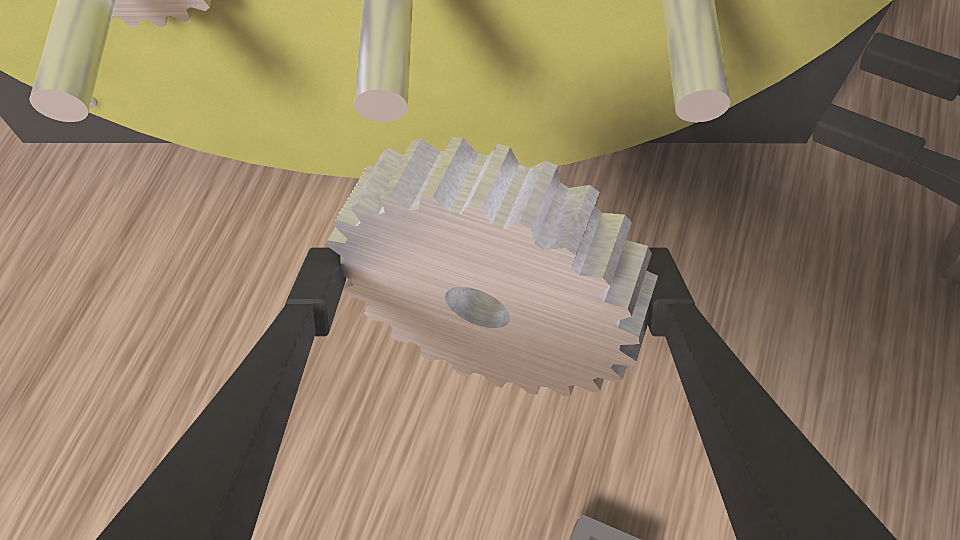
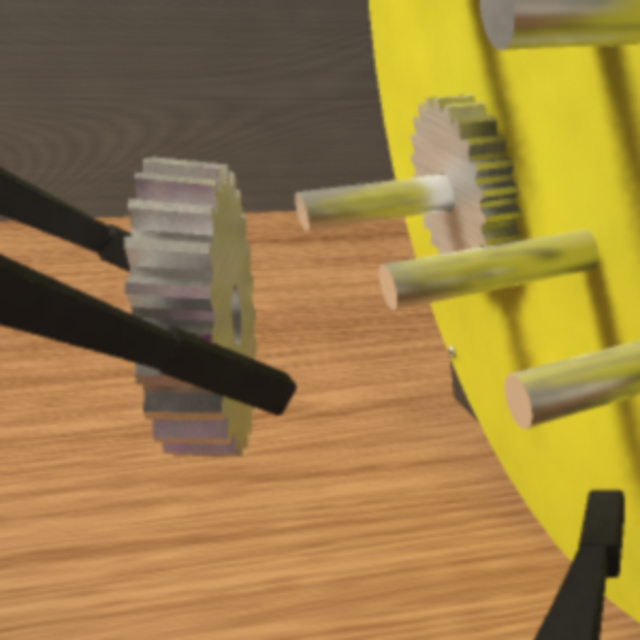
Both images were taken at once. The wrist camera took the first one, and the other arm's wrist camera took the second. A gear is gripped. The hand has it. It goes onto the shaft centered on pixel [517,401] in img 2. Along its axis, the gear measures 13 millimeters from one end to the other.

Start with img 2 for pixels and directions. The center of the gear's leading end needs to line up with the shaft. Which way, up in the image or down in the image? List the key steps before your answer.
Leading end at (236, 315), shaft at (517, 401)
Gap along the axis ≈ 40.4 mm
Pushed straight on, it lands at (423, 280)
Its miss has a component of 138.5 px up in the image
Scale that way ≈ 4.79 px/mm
Offset = 138.5 / 4.79 = 28.9 mm
Final answer: down
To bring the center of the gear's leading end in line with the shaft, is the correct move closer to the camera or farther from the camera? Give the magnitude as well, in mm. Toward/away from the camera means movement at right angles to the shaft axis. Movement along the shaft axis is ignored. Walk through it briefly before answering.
Img 2: leading end at (236, 315), shaft at (517, 401)
Img 1: leading end at (501, 252), shaft at (702, 106)
Let g be the gap along the axis, d the offset away from img 2's camera, and s the offset downward in img 2
s ≈ -28.9 mm
In img 2 it looks 49.6 mm out along the axis: 0.92 g + 0.39 d + 0.04 s = 49.6
In img 1 it looks -38.4 mm across the axis (right is positive): -0.99 d + 0.15 s = -38.4
Solving: g = 40.6 mm, d = 34.4 mm
Final answer: closer, 34.4 mm
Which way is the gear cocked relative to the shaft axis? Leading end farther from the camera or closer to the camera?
closer
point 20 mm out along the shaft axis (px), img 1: (713, 186)
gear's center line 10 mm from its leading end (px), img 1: (482, 295)
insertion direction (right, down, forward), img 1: [0.00, -0.90, 0.44]
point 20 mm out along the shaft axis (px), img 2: (424, 427)
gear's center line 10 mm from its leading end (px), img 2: (181, 312)
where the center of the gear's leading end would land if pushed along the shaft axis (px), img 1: (499, 75)
